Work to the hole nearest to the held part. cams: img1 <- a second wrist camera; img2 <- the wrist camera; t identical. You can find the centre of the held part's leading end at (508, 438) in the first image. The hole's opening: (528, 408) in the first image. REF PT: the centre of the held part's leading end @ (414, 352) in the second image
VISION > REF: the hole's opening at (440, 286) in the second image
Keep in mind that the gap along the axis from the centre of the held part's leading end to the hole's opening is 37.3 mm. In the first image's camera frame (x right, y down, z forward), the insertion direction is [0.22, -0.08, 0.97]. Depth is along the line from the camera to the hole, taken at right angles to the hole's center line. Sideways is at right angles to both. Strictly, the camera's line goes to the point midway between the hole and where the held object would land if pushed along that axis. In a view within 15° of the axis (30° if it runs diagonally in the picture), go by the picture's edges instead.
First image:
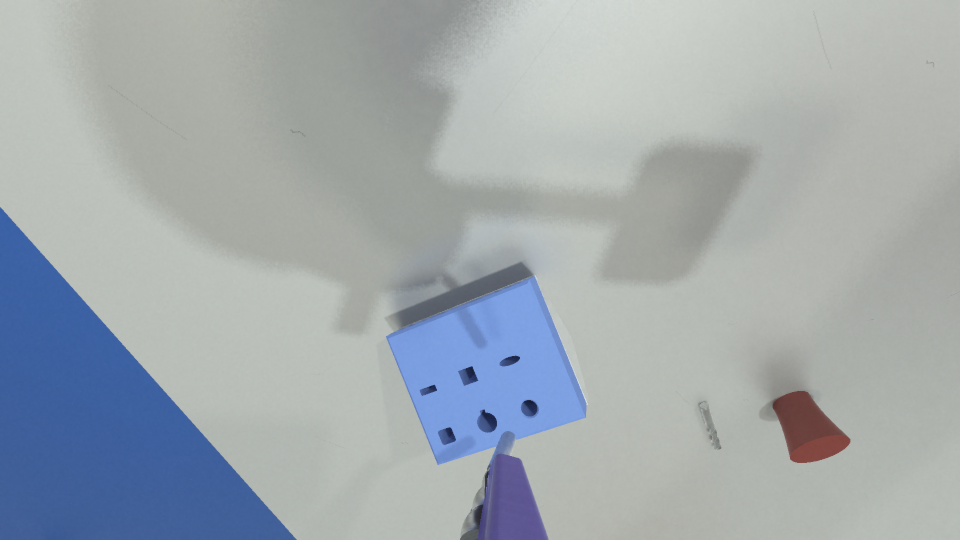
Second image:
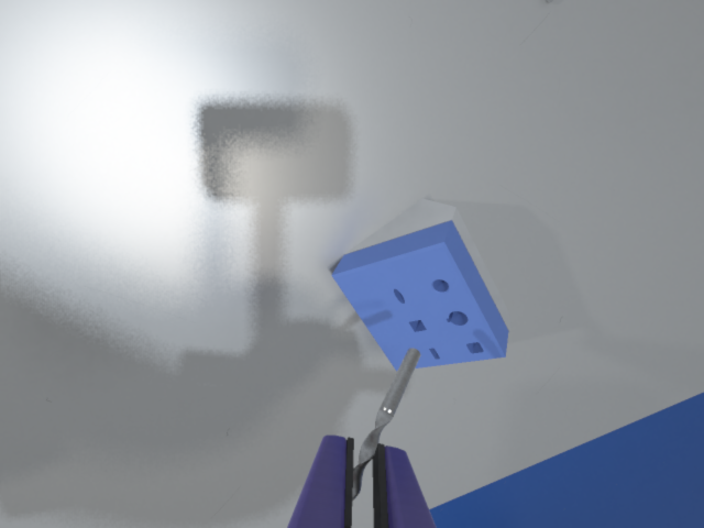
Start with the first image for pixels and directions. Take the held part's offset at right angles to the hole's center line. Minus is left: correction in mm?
3 mm

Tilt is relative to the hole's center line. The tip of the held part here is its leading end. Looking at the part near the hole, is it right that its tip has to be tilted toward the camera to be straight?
Yes

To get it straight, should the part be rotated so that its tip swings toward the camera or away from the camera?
Toward the camera

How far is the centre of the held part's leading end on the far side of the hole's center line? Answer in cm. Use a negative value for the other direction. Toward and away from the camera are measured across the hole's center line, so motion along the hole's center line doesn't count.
-0.2

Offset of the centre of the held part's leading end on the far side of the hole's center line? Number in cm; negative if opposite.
-0.2
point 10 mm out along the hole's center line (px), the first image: (525, 417)
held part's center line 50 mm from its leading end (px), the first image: (483, 504)
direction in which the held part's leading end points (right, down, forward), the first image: [0.18, 0.00, 0.98]
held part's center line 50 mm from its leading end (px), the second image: (359, 470)
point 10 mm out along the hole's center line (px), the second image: (435, 301)
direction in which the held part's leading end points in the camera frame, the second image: [0.42, -0.54, 0.73]
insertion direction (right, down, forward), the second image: [0.34, -0.58, 0.74]
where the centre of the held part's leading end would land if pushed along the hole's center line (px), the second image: (434, 289)
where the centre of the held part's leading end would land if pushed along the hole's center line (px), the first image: (524, 402)
